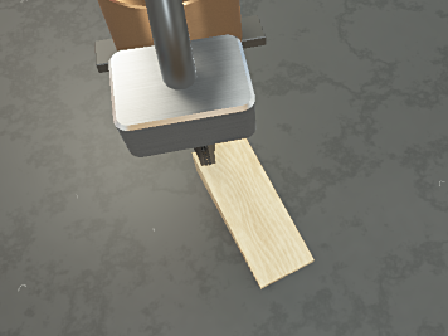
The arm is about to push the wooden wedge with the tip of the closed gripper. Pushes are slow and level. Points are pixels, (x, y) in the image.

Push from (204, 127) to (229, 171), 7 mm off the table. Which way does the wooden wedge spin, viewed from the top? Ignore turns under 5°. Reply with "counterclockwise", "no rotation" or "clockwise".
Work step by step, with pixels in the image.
In the image, it goes mostly down.
The center of mass is at (242, 193).
The push's line passes through the center of mass.
Pushing down, through the center of mass, slides it with almost no turn.
Answer: no rotation
